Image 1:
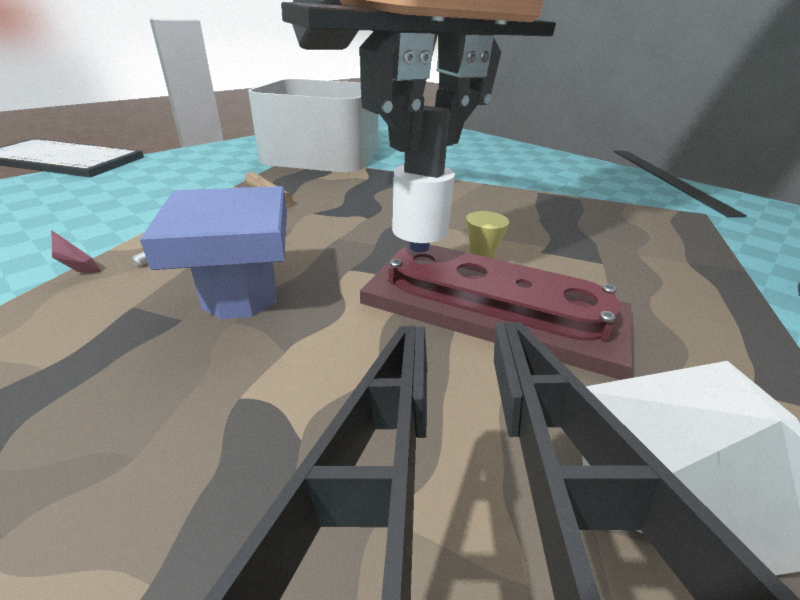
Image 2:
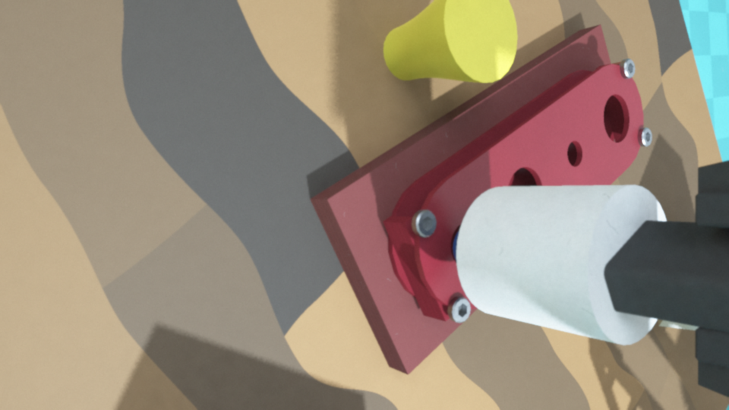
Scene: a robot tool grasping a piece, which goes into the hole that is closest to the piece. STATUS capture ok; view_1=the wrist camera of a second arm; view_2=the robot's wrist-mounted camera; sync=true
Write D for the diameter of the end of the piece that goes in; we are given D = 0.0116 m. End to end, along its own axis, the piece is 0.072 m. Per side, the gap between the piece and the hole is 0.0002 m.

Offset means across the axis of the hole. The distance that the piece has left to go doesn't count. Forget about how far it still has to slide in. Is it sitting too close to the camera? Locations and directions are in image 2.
Yes
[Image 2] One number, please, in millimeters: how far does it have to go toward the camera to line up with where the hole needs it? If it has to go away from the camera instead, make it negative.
-4.7 mm
